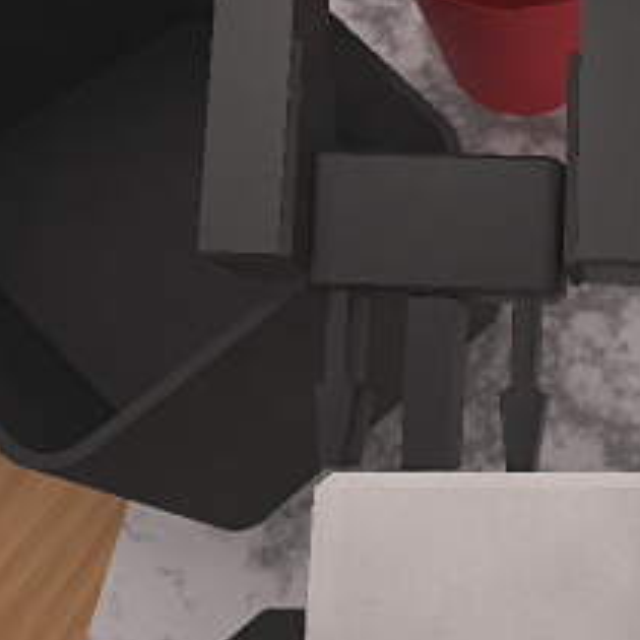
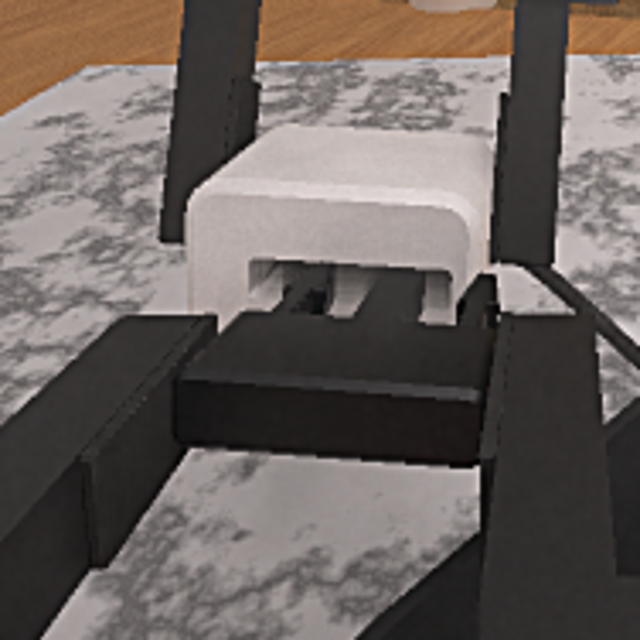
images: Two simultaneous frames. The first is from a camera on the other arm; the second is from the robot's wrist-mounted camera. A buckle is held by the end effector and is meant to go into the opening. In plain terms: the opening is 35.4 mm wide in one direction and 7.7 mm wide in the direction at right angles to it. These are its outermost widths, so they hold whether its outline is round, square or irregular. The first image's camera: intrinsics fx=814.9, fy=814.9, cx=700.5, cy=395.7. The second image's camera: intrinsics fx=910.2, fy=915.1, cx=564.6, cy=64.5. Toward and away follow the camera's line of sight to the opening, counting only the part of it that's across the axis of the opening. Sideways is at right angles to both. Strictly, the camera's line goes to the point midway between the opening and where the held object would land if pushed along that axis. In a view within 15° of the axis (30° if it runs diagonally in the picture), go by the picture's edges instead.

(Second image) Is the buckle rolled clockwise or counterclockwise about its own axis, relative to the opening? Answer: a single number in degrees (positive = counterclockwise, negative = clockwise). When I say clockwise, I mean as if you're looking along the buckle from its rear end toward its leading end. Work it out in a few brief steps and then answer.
Across its leading end, its midline runs from (315, 280) to (495, 294)
Matched to the opening, that would run from (315, 281) to (495, 294)
So it's rolled about 0°
Answer: 0

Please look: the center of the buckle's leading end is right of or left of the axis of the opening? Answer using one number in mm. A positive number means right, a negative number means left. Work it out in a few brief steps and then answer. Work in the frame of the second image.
Leading end at (405, 287), opening at (350, 284)
Gap along the axis ≈ 0.9 mm
Pushed straight in, it lands at (406, 285)
Its miss has a component of 51.2 px right
Scale that way ≈ 5.75 px/mm
Offset = 51.2 / 5.75 = 8.9 mm
Answer: +8.9

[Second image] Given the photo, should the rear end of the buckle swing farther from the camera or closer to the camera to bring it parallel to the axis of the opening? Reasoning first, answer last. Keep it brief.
Leading end at (405, 287)
30 mm back along its center line: (363, 359)
If it were straight, that would be at (369, 377)
The difference has a component of 13.8 px closer to the camera
At about 6.56 px/mm, that's 13.8 / 6.56 = 2.1 mm
Its rear end leans asin(2.1 / 30) = 4° that way, so its leading end points farther from the camera
Answer: farther

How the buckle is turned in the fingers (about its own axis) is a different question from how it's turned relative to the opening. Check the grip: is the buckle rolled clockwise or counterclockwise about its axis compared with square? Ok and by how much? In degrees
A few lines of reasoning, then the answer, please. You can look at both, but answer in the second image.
Across its leading end, its midline runs from (315, 280) to (495, 294)
Square in the fingers, that would run from (315, 287) to (495, 287)
So it's rolled about 4° clockwise
Answer: clockwise, 4 degrees
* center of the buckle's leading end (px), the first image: (431, 469)
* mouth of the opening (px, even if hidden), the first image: (495, 475)
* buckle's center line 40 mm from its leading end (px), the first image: (442, 213)
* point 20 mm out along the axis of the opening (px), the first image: (499, 348)
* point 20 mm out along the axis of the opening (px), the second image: (320, 339)
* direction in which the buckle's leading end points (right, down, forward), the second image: [0.02, -0.09, 1.00]
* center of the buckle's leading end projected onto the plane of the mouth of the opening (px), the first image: (431, 475)
